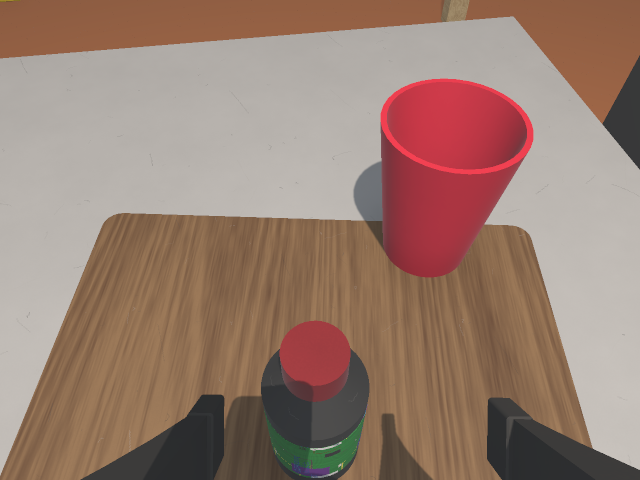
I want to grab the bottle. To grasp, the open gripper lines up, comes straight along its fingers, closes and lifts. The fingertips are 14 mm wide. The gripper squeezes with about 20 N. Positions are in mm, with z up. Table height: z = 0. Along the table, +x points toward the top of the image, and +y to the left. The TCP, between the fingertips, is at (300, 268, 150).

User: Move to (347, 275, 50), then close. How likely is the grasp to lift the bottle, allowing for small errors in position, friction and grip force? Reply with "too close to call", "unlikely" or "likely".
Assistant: likely

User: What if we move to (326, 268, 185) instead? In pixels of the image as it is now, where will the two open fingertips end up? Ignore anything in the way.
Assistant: (217, 274) and (501, 277)
